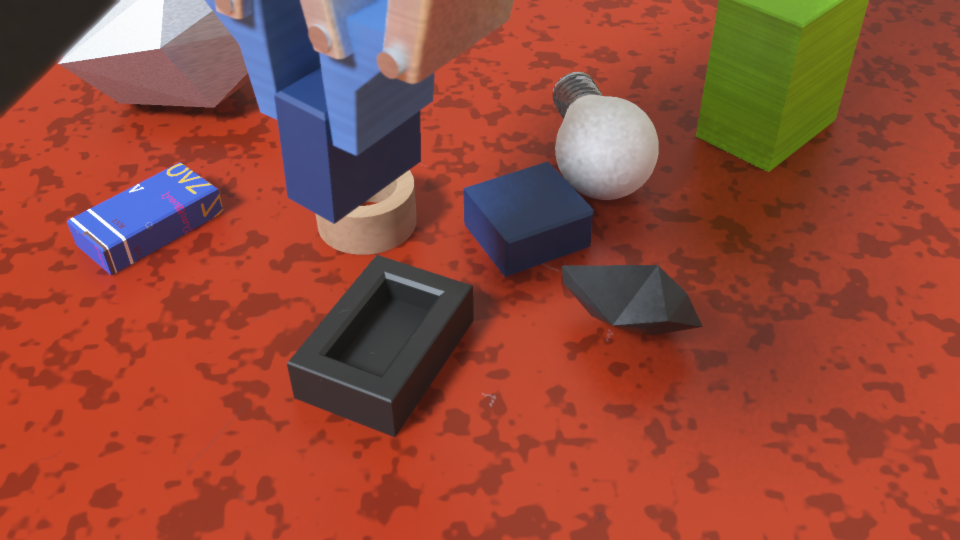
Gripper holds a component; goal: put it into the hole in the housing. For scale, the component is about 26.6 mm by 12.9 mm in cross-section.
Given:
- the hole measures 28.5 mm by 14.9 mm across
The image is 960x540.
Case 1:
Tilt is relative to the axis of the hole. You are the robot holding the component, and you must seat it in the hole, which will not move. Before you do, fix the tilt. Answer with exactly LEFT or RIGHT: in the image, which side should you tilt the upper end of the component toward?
LEFT
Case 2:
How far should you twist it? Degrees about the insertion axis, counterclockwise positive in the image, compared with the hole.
+11.8
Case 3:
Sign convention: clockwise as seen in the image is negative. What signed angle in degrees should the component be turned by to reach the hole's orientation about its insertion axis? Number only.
11.8
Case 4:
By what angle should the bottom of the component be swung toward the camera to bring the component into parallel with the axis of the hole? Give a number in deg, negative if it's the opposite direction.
0.7
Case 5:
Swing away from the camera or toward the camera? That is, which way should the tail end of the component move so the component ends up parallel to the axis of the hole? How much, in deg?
away, 0.7°
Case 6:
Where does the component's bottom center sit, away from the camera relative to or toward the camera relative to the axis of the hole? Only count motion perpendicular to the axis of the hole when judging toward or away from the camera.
away
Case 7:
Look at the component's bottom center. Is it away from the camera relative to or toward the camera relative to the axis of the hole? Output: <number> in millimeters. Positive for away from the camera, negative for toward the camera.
0.9
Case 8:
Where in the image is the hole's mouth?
[383, 321]
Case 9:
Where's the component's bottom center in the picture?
[356, 182]
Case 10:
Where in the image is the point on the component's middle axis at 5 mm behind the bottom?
[354, 163]
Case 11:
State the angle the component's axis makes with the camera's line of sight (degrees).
52.1°
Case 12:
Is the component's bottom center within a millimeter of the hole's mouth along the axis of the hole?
no
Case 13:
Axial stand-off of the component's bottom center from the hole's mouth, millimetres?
40.9 mm
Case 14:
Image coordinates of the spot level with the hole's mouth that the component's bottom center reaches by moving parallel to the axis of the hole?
[372, 320]
